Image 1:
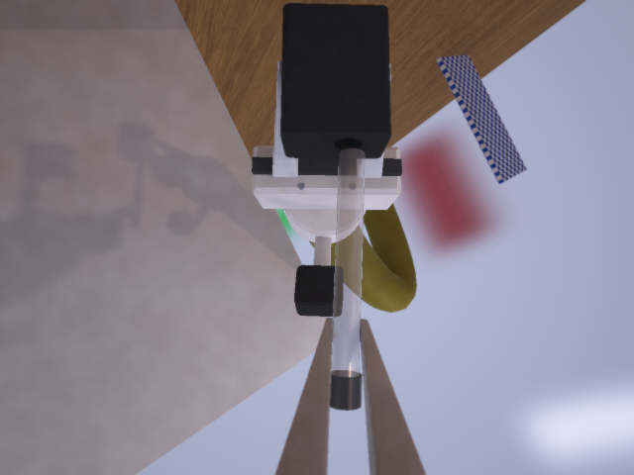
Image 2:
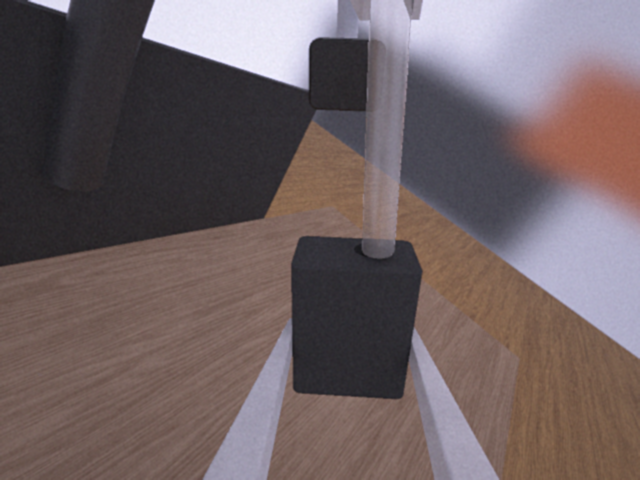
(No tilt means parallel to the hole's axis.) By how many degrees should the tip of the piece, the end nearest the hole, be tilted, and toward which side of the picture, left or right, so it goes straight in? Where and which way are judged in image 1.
2° to the left

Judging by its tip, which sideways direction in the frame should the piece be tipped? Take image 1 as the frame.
Left

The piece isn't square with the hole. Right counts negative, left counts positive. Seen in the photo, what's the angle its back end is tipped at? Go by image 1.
2°

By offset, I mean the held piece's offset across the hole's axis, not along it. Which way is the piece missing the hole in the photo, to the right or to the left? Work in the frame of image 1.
It's missing it to the right.

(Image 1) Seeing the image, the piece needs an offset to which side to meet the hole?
The left

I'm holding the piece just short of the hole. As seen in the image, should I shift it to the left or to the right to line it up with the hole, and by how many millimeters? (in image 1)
To the left, 1.5 mm

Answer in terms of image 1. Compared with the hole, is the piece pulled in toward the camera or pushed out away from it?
Pushed out

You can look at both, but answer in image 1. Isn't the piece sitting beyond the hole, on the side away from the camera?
Yes

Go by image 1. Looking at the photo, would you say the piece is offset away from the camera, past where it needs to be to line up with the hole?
Yes
